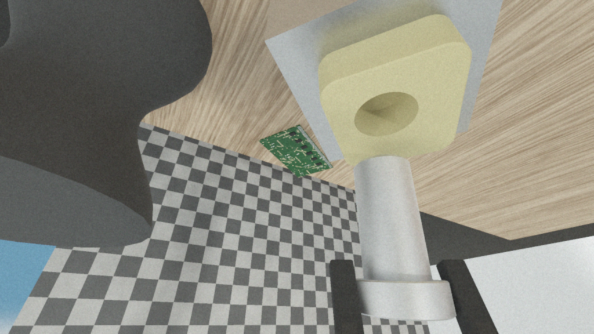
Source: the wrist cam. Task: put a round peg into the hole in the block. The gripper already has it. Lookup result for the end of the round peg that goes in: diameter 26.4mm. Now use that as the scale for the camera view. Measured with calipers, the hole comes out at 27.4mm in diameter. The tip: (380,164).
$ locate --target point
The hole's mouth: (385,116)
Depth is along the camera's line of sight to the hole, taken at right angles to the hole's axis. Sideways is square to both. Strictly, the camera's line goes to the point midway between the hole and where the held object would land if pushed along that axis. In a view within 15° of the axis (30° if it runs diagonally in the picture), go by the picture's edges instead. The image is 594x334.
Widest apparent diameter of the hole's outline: 66 px
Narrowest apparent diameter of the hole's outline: 41 px
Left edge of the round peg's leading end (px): (357,167)
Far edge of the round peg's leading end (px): (382,171)
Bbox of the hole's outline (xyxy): [354, 91, 418, 136]
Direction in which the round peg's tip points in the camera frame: [0.01, -0.92, 0.40]
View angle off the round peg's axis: 67°
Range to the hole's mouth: 11.6 cm
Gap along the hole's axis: 11 mm
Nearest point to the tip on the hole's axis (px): (390,135)
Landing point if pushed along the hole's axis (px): (376,146)

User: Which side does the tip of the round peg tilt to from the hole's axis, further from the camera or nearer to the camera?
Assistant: Nearer

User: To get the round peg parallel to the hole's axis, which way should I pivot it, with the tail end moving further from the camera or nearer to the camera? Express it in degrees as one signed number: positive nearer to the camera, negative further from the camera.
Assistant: 9

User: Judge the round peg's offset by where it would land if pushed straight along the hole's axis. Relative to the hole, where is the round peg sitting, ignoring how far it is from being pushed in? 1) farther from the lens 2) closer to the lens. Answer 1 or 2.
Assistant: 1

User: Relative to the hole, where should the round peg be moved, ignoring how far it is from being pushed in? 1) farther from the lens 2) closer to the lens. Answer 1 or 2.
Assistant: 2

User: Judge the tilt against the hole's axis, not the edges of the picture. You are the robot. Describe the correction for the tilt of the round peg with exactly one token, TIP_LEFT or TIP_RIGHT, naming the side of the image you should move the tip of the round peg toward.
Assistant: TIP_LEFT

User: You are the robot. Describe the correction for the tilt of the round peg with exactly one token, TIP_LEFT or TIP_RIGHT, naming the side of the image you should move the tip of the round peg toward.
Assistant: TIP_LEFT
